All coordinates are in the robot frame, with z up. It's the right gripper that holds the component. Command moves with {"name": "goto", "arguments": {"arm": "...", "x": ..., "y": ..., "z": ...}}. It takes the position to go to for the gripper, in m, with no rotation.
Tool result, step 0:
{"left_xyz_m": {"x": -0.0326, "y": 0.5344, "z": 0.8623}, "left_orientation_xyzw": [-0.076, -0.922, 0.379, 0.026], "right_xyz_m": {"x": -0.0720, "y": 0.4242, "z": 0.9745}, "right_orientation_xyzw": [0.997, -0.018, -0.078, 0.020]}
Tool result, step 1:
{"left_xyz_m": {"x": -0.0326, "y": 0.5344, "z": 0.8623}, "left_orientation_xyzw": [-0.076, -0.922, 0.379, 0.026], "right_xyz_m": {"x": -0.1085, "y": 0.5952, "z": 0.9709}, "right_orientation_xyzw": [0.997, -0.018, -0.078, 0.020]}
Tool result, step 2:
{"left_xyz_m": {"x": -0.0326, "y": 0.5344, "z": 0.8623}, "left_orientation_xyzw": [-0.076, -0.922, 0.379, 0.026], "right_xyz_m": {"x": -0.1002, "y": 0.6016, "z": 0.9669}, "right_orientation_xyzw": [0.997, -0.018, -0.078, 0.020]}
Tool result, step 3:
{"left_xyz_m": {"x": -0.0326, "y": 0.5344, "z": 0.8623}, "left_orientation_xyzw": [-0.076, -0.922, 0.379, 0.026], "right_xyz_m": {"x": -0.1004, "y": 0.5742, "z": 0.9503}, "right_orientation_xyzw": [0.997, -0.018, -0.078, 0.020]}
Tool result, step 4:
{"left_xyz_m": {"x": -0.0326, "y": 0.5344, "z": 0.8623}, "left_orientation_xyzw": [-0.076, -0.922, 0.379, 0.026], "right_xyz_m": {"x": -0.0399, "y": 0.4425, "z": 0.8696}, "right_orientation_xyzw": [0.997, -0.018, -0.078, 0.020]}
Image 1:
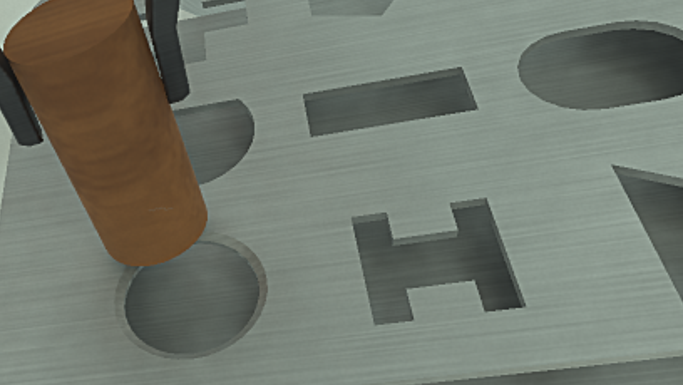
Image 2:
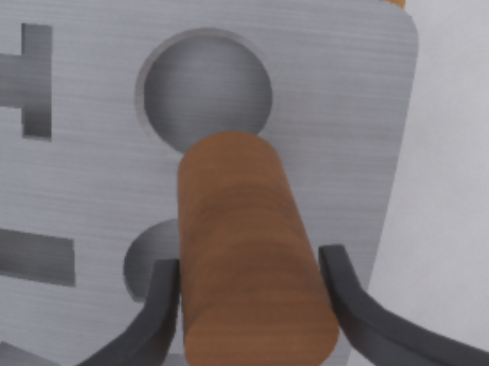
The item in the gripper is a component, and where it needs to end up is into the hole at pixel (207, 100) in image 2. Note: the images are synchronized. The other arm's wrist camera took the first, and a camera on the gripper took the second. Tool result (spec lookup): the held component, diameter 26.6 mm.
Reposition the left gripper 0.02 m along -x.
{"name": "goto", "arguments": {"arm": "left", "x": -0.0526, "y": 0.5344, "z": 0.8623}}
